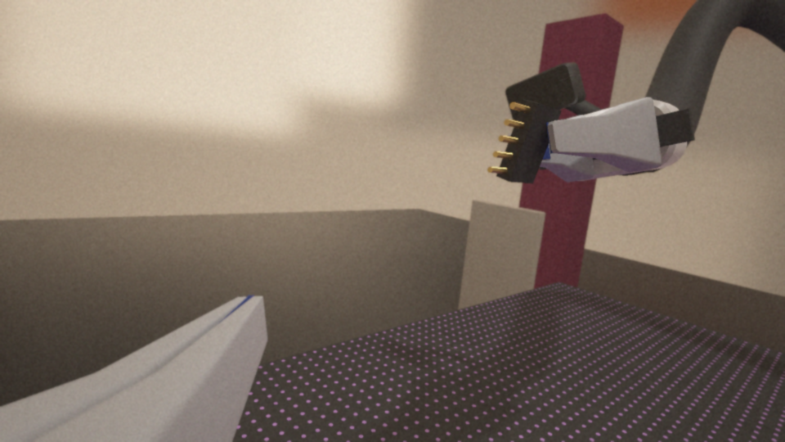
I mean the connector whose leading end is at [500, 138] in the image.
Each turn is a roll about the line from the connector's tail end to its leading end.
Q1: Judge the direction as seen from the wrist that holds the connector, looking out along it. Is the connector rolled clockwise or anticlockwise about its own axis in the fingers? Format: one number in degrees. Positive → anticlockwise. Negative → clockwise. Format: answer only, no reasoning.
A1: 30
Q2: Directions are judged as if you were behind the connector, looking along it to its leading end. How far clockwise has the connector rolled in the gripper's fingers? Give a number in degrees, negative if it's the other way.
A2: -30
